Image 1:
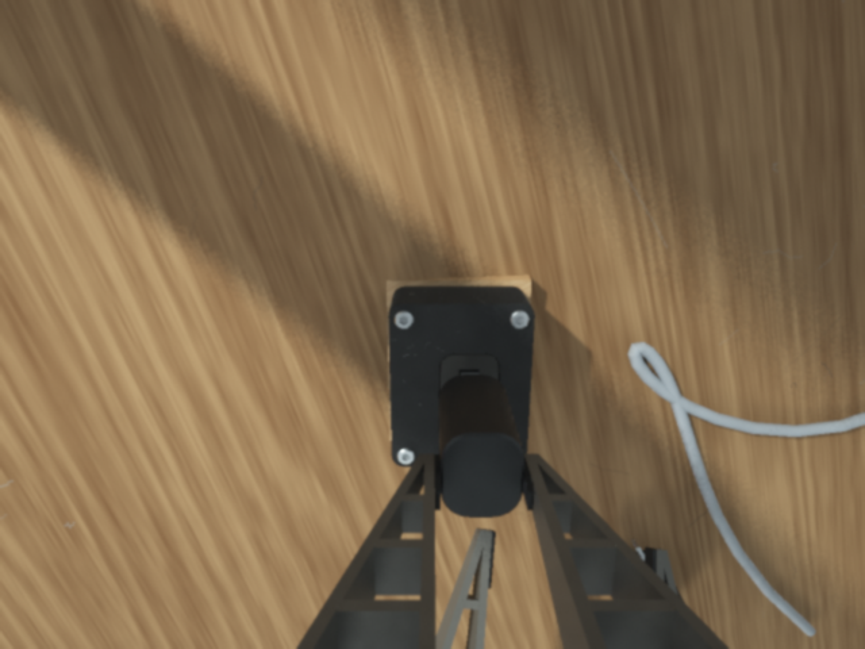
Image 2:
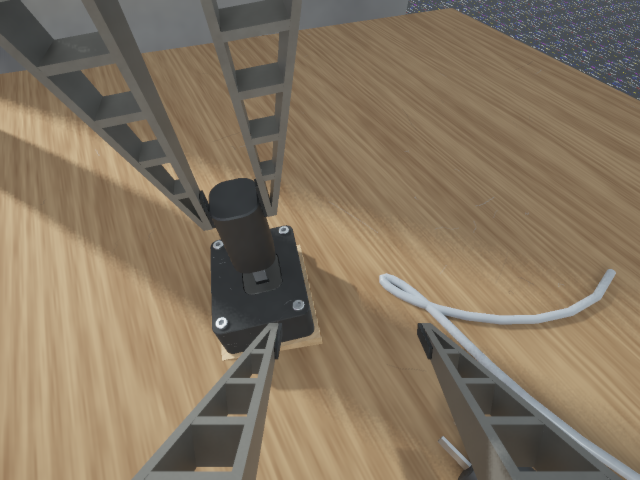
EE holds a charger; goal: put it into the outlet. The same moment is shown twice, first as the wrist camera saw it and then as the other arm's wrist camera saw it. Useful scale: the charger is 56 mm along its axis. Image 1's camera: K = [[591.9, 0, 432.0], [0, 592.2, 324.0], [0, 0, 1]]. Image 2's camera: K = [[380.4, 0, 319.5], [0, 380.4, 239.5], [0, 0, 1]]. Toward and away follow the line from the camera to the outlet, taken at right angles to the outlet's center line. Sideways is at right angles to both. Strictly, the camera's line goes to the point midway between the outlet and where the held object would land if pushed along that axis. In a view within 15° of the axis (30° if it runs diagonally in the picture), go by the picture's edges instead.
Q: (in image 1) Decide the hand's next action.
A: It's lined up and straight, so guide it straight in.
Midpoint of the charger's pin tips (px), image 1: (469, 390)
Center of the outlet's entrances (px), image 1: (469, 388)
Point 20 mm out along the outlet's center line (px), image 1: (472, 413)
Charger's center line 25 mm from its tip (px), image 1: (474, 423)
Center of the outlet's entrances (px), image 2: (261, 272)
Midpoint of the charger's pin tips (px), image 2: (260, 270)
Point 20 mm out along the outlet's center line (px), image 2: (253, 250)
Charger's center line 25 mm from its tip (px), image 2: (249, 242)
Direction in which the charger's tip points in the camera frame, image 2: [0.10, 0.64, 0.76]
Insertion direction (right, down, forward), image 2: [0.10, 0.64, 0.76]
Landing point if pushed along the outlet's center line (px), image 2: (261, 272)
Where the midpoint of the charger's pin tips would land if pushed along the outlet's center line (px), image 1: (468, 388)
